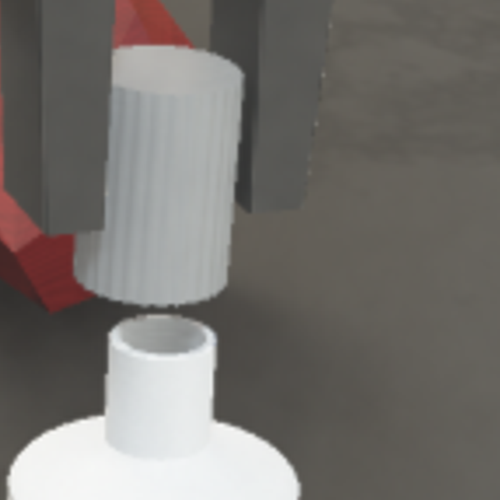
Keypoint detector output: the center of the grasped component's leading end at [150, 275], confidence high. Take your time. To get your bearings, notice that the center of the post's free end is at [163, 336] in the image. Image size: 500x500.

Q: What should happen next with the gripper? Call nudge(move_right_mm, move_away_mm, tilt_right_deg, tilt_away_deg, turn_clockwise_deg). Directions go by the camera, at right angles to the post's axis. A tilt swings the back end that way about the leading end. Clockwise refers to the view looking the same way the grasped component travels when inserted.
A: nudge(1.7, -3.9, -1, -1, 0)
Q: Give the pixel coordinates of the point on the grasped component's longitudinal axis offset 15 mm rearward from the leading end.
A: [161, 135]
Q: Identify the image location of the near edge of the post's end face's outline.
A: [161, 358]
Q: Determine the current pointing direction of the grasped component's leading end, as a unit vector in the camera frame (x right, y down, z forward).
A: [-0.09, 0.97, 0.21]
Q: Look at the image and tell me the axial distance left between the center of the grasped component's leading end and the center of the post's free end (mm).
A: 5
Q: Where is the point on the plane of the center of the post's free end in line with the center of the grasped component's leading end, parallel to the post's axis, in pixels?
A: [147, 319]
